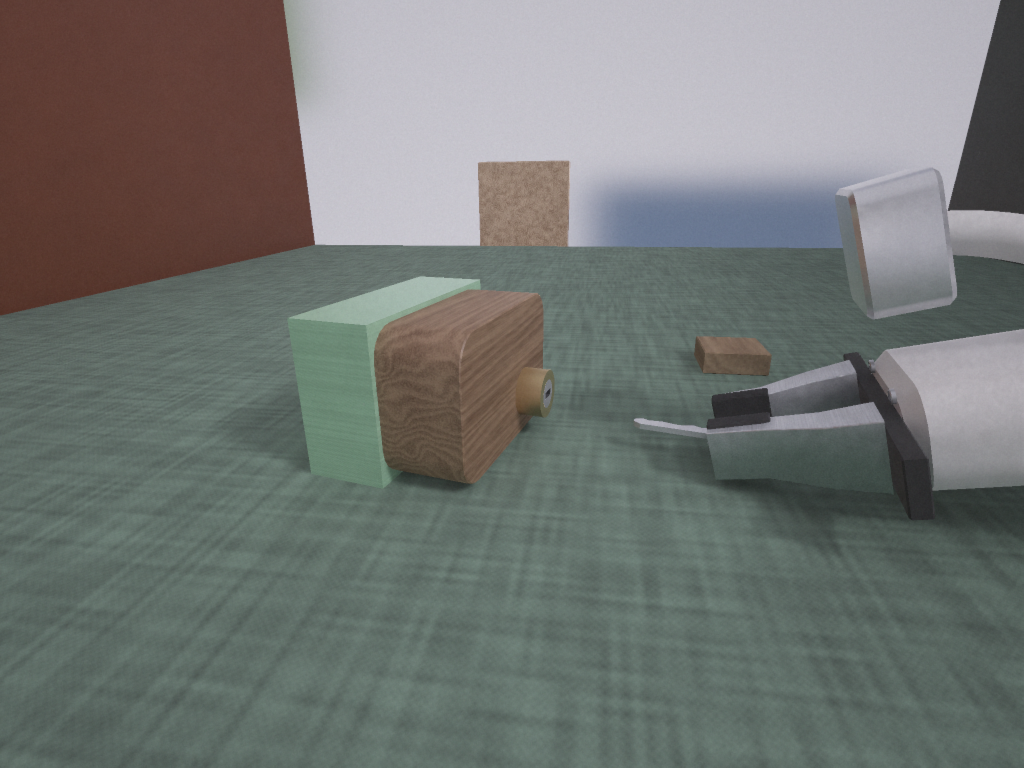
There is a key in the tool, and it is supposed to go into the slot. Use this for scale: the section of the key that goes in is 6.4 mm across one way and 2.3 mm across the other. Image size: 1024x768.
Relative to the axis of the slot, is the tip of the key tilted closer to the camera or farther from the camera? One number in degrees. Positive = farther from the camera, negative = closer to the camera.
1
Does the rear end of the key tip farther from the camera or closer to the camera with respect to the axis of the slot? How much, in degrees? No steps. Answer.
1 degree closer
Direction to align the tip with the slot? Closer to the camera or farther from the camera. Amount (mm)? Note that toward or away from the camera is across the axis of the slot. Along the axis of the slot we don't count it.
3.5 mm closer
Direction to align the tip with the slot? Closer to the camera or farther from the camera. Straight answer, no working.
Closer
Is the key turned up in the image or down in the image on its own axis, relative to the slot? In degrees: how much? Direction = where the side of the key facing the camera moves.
Hard to tell from this view: somewhere between 25 degrees up and 5 degrees down. I'd look again from closer, or from another side.
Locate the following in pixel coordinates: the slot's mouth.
[547, 393]
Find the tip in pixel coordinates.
[633, 422]
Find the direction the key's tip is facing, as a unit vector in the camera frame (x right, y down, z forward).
[-0.93, -0.12, 0.36]
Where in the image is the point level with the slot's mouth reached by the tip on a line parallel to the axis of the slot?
[547, 410]
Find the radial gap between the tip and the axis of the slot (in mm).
8.1
